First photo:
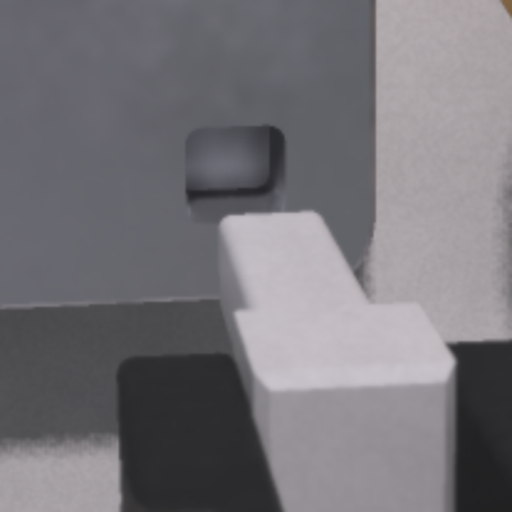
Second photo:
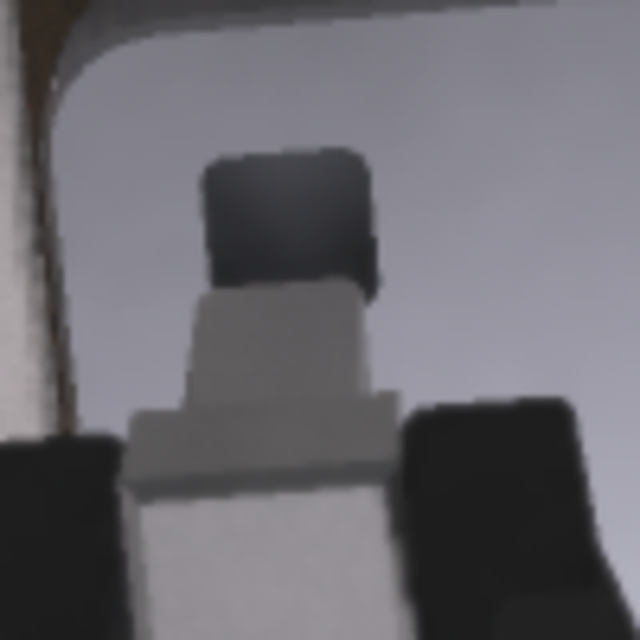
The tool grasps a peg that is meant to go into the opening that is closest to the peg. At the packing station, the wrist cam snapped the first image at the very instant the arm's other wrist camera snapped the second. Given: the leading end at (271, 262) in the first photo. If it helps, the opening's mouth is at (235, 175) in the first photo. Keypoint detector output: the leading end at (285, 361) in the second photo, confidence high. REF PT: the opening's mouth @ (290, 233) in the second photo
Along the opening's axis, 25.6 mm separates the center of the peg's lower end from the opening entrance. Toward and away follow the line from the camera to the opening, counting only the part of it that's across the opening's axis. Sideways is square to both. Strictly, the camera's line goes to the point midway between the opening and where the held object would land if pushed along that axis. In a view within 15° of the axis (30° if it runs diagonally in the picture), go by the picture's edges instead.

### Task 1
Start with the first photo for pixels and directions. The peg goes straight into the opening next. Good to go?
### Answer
Yes. It's lined up and straight, so guide it straight in.
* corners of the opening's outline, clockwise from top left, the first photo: (184, 128), (285, 124), (285, 220), (186, 224)
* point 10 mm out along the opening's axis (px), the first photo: (247, 205)
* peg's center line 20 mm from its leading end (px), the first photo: (311, 357)
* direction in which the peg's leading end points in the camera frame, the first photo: [-0.05, -0.15, 0.99]
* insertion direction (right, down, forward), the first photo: [-0.04, -0.15, 0.99]
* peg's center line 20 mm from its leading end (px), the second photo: (278, 485)
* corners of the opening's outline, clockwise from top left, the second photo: (196, 159), (367, 144), (382, 308), (213, 322)
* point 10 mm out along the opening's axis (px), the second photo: (288, 280)
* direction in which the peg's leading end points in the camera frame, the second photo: [0.02, -0.18, 0.98]
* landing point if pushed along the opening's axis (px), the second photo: (289, 233)
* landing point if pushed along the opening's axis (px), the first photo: (235, 175)
